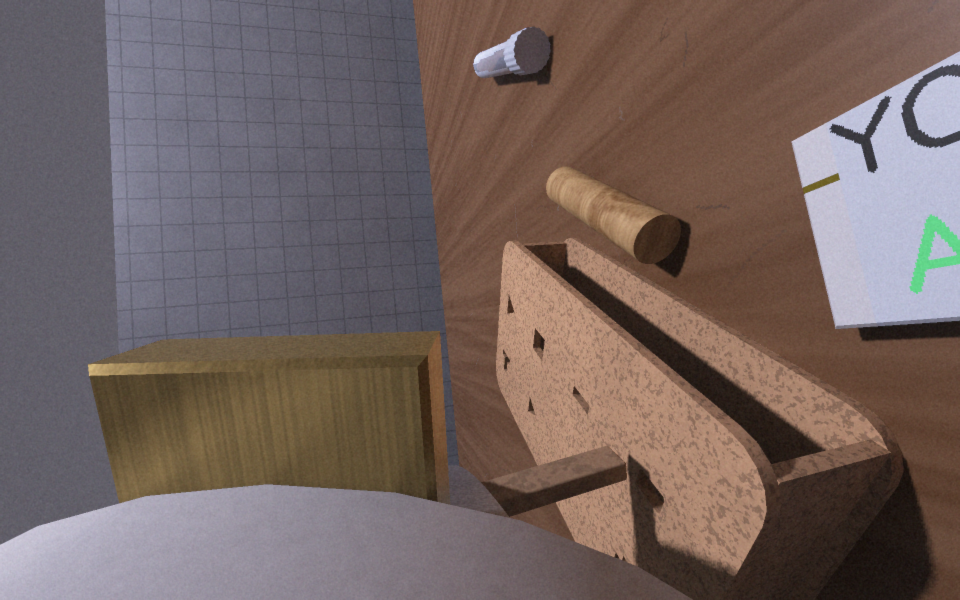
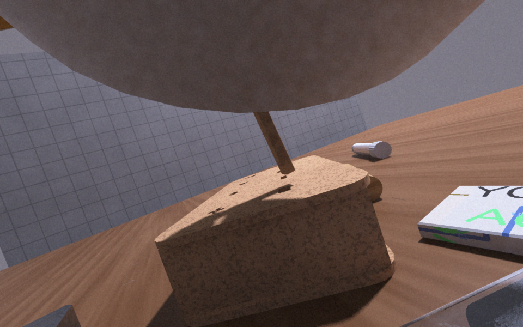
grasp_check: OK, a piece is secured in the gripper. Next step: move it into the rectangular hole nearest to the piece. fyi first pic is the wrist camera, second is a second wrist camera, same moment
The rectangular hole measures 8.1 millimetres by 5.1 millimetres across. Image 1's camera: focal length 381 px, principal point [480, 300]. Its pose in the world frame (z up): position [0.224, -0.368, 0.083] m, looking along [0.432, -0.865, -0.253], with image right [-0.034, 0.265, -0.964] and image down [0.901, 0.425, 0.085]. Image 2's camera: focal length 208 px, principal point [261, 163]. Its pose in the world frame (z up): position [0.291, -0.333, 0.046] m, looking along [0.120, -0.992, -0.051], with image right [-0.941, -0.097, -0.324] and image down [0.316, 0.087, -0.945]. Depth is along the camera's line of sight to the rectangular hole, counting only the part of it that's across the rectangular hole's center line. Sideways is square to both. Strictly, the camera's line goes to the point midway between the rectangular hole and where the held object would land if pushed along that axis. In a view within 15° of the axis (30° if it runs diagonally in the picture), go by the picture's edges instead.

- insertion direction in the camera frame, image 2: [0.32, 0.94, 0.05]
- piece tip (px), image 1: [617, 461]
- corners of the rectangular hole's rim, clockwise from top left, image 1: [640, 467], [665, 499], [659, 515], [635, 483]
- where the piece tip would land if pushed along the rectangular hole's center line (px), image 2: [292, 183]
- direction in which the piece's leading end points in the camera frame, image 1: [0.96, -0.18, 0.20]
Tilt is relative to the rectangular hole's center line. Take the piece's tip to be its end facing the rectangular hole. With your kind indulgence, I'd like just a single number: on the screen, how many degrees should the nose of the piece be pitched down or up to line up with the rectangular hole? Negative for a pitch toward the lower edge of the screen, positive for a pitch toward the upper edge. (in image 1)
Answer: -3.5°
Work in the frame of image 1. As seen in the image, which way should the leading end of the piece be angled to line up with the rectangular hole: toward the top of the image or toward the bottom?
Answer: bottom
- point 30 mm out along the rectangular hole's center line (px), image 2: [259, 115]
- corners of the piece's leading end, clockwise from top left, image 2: [282, 174], [290, 170], [294, 170], [287, 174]
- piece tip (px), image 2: [288, 172]
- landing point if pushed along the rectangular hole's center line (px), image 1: [636, 457]
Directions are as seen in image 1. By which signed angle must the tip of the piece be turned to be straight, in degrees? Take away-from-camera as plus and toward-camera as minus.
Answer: +5.2°
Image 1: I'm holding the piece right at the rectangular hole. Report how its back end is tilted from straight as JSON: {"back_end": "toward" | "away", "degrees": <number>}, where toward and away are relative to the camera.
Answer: {"back_end": "away", "degrees": 5.2}
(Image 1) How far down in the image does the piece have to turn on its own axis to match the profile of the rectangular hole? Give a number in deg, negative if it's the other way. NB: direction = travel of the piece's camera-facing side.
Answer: 15.9
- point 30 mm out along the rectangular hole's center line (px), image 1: [519, 522]
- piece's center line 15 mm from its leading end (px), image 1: [555, 480]
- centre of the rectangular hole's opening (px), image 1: [649, 490]
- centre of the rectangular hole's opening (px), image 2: [284, 189]
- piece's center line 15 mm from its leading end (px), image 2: [273, 139]
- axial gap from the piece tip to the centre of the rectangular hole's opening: 5 mm
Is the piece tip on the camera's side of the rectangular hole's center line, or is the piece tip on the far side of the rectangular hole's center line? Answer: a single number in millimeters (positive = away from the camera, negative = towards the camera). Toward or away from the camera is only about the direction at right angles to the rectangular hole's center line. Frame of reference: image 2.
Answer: 6
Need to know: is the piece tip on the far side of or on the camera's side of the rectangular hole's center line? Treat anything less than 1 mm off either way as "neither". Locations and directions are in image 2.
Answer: far side
